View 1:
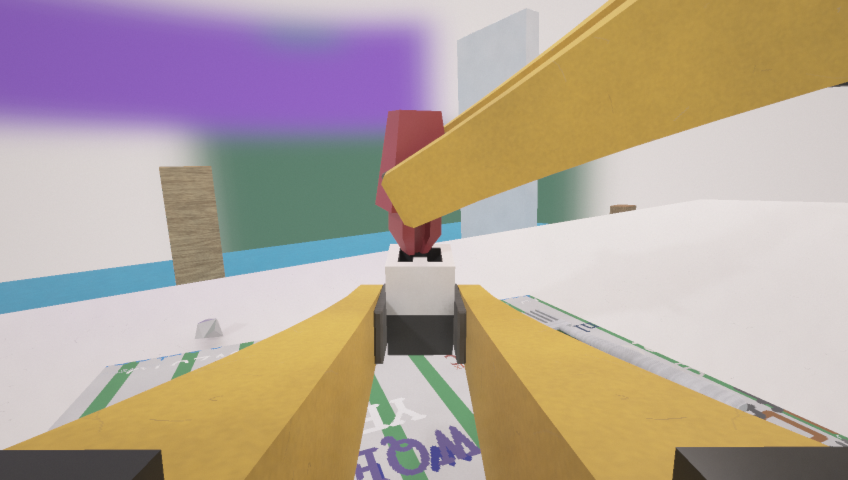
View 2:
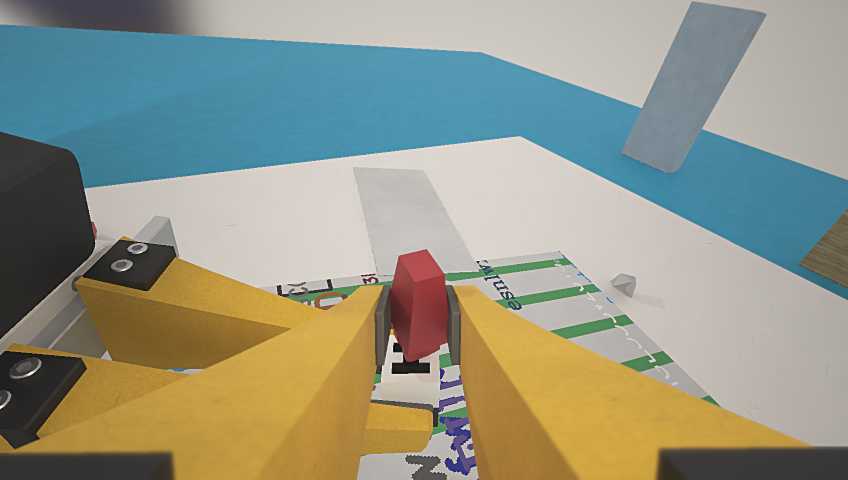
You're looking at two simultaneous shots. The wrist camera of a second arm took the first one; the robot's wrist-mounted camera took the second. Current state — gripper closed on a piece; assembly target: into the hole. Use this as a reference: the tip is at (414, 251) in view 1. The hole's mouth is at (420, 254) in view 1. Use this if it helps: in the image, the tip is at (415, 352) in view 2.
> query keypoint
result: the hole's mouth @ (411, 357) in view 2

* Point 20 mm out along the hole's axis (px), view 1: (420, 174)
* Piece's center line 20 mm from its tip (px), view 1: (414, 171)
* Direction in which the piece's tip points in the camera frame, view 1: [-0.01, 0.96, 0.27]
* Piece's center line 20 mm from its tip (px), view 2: (418, 304)
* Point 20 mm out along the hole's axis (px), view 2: (410, 309)
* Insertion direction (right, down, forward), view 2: [-0.01, 0.80, 0.60]
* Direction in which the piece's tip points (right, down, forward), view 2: [-0.05, 0.80, 0.60]
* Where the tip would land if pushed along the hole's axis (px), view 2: (415, 353)
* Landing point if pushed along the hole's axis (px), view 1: (414, 252)
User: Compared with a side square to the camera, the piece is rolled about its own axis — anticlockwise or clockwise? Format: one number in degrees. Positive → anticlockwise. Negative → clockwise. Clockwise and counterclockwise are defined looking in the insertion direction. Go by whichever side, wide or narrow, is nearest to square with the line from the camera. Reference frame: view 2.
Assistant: 26
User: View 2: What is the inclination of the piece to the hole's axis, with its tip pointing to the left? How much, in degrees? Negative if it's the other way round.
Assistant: 2
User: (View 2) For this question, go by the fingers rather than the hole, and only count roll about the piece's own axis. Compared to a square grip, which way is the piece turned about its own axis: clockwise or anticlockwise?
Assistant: Anticlockwise
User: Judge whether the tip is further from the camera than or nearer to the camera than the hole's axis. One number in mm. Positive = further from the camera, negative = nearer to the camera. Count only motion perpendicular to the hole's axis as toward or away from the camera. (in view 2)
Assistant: 1.5
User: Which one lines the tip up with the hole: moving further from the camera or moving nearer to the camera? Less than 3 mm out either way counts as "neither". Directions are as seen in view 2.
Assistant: neither
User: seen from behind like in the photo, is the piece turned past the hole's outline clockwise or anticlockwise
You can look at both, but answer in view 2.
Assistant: anticlockwise
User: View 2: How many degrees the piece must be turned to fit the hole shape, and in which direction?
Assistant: 24° clockwise
